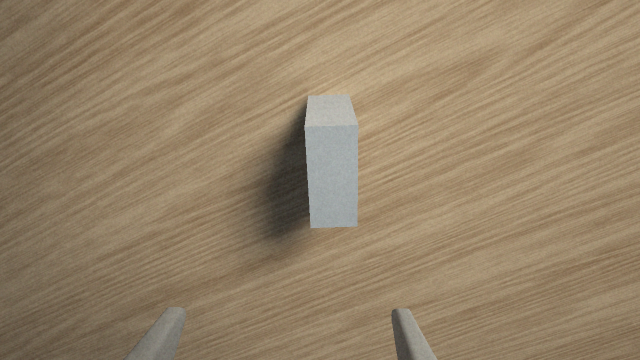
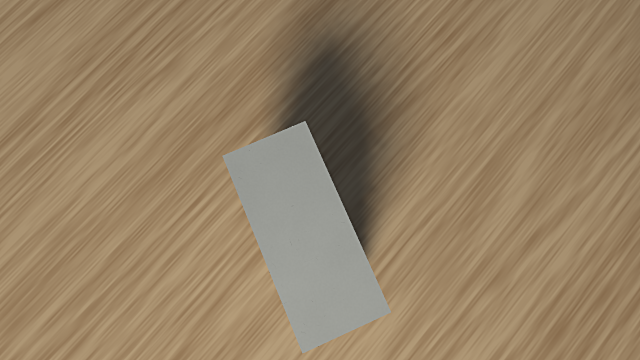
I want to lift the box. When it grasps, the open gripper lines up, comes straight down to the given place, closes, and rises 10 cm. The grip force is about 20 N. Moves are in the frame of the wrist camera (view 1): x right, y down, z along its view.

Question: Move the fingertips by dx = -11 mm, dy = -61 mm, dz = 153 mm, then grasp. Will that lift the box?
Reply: No

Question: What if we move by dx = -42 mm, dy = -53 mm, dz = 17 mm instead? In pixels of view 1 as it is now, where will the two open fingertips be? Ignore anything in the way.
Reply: (94, 162) and (276, 163)
